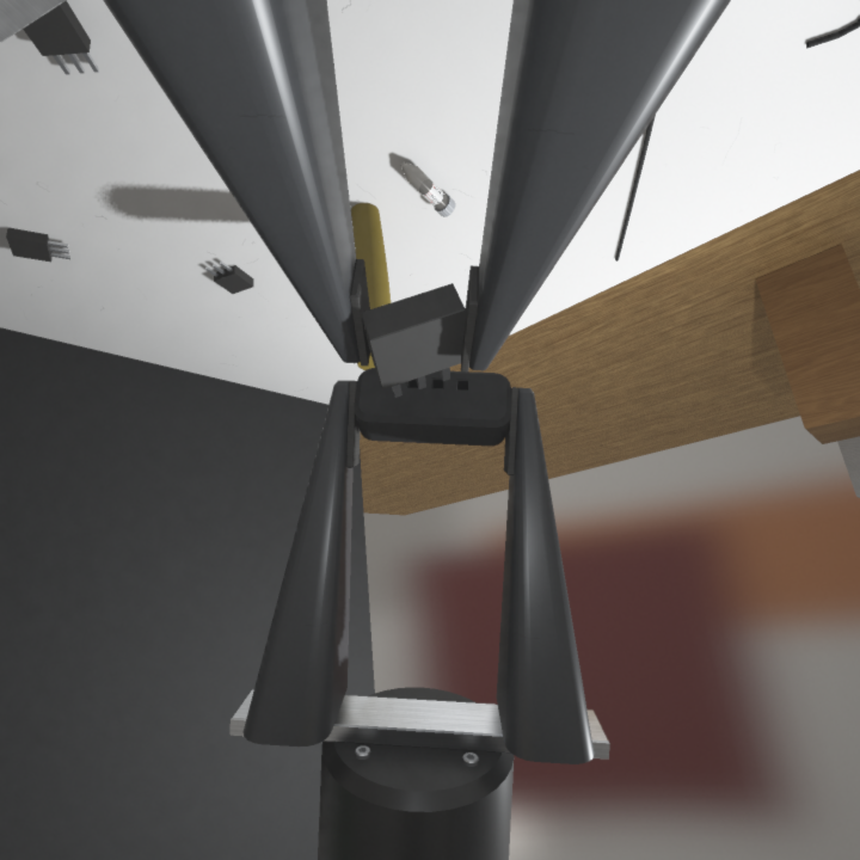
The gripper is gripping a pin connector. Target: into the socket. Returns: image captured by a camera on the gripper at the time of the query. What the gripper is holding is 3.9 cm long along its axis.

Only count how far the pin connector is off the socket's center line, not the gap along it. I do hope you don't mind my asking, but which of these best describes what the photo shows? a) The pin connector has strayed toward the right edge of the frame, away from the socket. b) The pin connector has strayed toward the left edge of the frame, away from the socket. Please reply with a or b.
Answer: b
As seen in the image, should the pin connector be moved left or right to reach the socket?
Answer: Right
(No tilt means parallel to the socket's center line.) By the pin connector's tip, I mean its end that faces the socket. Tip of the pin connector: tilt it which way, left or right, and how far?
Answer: 2.1° to the left
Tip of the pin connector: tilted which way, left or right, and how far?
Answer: 2.1° to the right
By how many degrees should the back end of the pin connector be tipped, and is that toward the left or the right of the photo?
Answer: 2.1°, toward the right.
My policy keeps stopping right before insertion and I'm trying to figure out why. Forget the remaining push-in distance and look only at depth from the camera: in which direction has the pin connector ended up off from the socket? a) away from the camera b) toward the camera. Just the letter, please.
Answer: b
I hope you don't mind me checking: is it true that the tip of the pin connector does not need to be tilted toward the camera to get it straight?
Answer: No
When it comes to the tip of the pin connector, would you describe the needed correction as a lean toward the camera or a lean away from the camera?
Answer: Toward
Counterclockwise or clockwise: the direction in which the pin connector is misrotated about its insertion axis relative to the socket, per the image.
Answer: counterclockwise
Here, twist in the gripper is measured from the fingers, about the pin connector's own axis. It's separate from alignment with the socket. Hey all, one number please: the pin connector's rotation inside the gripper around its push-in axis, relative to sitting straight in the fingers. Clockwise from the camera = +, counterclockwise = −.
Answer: -23.0°
